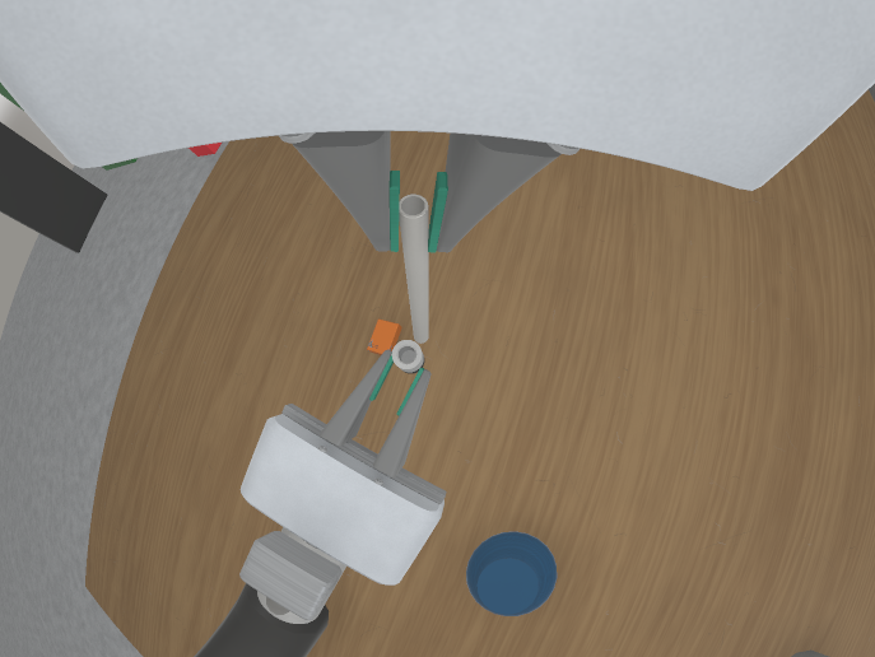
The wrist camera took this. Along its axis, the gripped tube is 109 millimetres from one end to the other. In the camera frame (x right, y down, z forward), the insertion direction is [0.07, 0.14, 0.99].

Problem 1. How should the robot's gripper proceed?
Swing the gripped tube's rear end 3° left and 6° down in the image, pivoting on its tip. Move the gripped tube 7.1 mm left and 8.9 mm down in the image. Then push it straight in.
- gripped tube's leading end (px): (421, 336)
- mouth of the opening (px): (406, 354)
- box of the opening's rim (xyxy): [398, 345, 415, 363]
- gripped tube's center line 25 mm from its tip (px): (420, 319)
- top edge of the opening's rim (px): (406, 345)
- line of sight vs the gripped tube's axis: 17°
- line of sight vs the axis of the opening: 10°
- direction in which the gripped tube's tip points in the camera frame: [0.02, 0.24, 0.97]
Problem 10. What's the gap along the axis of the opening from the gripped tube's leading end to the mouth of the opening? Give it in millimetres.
Hard to tell when looking along the axis: probably 0 to 17 mm. A look from the side would help.
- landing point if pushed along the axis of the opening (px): (421, 336)
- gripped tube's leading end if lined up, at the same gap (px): (406, 354)
